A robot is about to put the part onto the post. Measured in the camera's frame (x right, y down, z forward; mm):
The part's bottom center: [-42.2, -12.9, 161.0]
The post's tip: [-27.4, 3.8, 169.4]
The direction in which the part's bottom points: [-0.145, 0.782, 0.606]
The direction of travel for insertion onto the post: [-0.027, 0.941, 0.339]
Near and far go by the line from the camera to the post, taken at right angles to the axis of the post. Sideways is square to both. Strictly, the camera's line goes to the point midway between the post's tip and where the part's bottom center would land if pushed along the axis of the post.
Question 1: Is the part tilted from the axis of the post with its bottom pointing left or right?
Left
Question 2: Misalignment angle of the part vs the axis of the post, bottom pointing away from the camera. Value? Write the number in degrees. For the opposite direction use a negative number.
19
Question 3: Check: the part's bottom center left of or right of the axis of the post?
Left
